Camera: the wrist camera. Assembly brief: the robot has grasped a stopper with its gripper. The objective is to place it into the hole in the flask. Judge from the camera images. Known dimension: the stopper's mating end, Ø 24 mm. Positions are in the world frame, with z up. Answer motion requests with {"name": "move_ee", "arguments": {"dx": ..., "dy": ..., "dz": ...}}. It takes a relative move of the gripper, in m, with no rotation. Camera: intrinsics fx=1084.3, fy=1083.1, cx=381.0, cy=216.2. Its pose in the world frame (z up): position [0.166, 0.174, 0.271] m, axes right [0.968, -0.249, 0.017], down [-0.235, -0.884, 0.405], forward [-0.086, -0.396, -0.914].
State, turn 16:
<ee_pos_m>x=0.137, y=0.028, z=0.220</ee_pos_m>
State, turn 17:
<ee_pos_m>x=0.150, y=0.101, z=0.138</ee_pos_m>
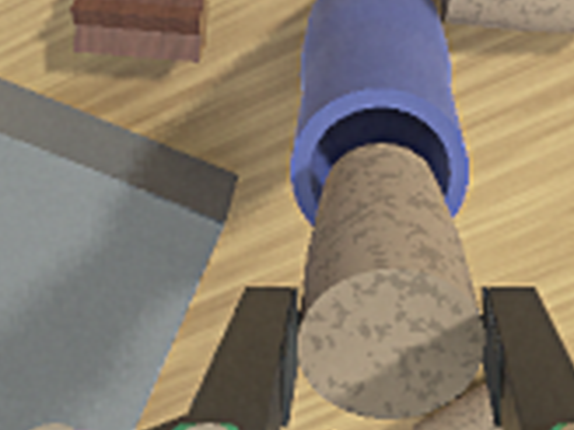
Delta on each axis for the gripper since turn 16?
x=0.013, y=0.073, z=-0.082
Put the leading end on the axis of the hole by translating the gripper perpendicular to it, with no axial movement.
{"name": "move_ee", "arguments": {"dx": 0.000, "dy": 0.000, "dz": 0.000}}
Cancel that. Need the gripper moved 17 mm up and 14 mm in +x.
{"name": "move_ee", "arguments": {"dx": 0.014, "dy": 0.000, "dz": 0.017}}
